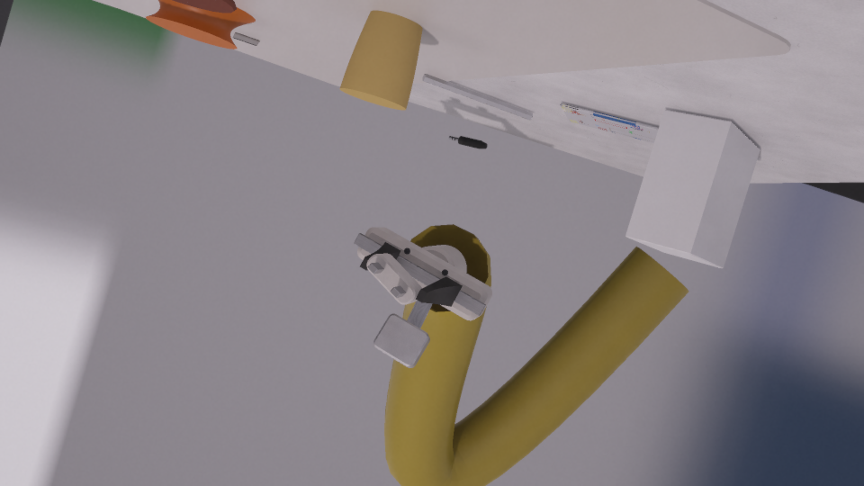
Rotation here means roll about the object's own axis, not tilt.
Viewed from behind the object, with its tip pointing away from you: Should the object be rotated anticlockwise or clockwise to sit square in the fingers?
clockwise
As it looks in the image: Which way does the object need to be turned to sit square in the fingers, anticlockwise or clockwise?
anticlockwise
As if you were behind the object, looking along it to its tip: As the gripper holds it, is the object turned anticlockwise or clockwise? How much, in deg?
anticlockwise, 17°
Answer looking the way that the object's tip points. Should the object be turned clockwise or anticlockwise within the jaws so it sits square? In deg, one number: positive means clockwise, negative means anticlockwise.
+17
